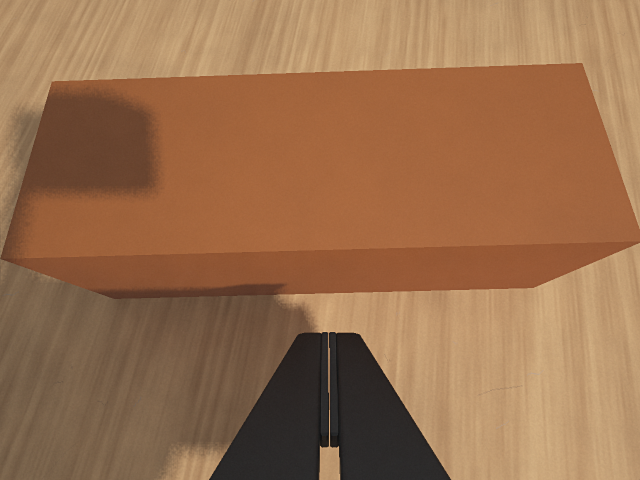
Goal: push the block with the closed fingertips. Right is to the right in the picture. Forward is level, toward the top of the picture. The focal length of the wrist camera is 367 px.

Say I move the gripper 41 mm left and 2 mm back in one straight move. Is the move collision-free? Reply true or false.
true

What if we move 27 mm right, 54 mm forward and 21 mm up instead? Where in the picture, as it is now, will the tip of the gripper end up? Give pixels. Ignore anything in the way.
(429, 120)
